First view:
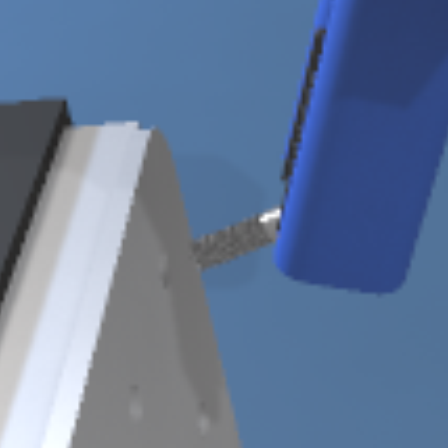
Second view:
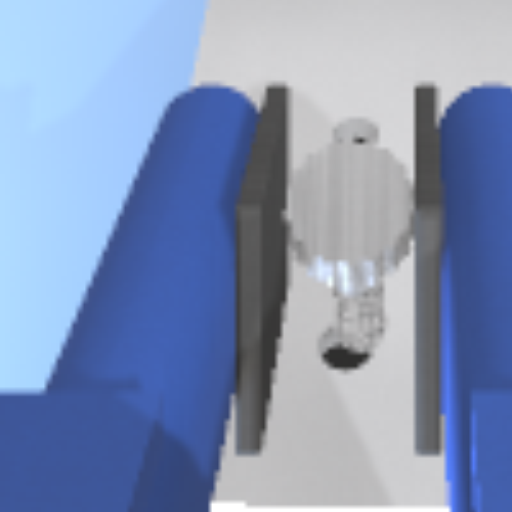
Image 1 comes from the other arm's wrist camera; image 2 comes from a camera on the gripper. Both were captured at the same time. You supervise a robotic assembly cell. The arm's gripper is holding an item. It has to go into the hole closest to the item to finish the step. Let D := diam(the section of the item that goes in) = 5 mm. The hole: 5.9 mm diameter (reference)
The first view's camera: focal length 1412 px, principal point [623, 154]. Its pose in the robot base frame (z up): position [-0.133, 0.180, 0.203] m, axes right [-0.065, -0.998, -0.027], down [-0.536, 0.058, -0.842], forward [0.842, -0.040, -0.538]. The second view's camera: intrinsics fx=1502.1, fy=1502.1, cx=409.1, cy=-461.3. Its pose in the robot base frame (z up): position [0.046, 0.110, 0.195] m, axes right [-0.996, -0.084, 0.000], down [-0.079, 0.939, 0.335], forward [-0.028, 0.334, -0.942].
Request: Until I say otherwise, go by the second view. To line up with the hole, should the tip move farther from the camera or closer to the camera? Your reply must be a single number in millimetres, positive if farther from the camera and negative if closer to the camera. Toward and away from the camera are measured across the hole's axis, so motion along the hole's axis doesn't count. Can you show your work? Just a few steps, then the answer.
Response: The second view: tip at [361, 327], hole at [345, 345]
The first view: tip at [196, 256], hole at [164, 268]
Let g be the gap along the axis, d the offset away from the second view's camera, and s the offset to the right in the second view
s ≈ 1.6 mm
In the second view it looks 1.5 mm out along the axis: 0.67 g + 0.74 d - 0.01 s = 1.5
In the first view it looks 4.7 mm out along the axis: 0.98 g + 0.13 d - 0.16 s = 4.7
Solving: g = 5.4 mm, d = -2.9 mm
Answer: 2.9
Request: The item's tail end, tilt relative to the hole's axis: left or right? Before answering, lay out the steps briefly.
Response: Tip at [361, 327]
20 mm back along its center line: [352, 225]
If it were straight, that would be at [359, 168]
The difference has a component of 8.3 px left
At about 10.62 px/mm, that's 8.3 / 10.62 = 0.8 mm
Its tail end leans asin(0.8 / 20) = 2° that way, so its tip points right
Answer: Left
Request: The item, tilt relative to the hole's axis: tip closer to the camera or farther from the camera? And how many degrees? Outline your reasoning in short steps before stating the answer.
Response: If it were straight, the item would be seen about 43° from end-on
It's seen about 25° from end-on
Its tail end leans 43 - 25 = 18° closer to the camera, so its tip points farther from the camera
Answer: 18 degrees farther
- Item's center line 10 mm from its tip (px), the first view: [258, 231]
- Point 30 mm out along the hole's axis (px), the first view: [365, 246]
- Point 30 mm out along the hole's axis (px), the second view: [341, 109]
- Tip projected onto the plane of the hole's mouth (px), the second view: [362, 369]
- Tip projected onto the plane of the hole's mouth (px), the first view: [159, 260]
